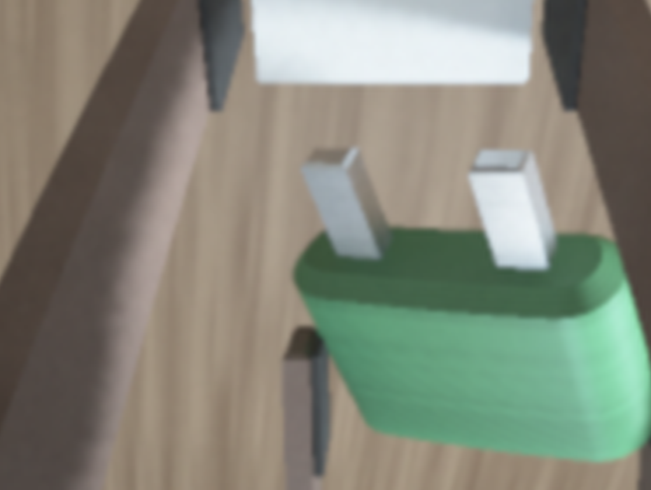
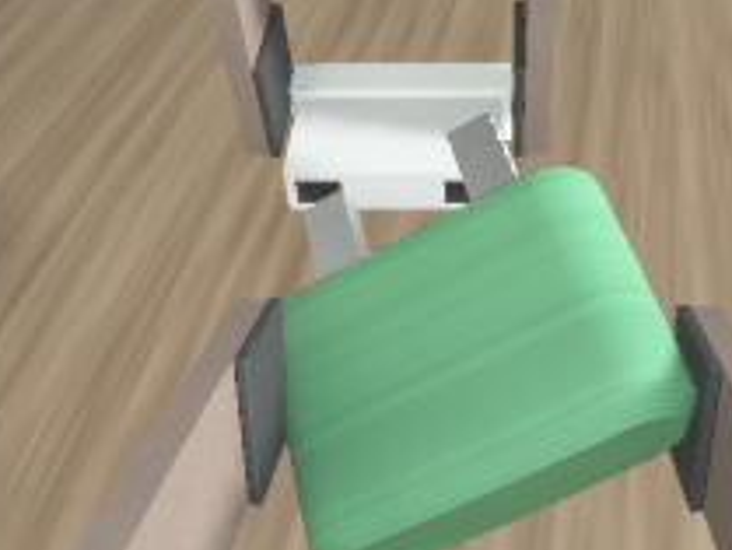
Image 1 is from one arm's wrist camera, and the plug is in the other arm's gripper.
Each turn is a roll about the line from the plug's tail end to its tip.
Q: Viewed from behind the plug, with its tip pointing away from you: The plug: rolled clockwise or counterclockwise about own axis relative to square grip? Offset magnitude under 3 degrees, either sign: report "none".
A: counterclockwise

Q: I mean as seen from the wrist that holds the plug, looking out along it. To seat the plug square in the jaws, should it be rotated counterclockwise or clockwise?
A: clockwise

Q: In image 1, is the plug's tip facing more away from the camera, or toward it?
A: toward

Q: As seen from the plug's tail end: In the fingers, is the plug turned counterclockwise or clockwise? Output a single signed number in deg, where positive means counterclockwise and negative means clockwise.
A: 24

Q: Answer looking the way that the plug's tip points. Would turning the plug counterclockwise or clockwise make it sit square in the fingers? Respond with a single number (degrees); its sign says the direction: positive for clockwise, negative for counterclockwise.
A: 24

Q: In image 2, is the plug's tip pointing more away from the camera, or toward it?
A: away
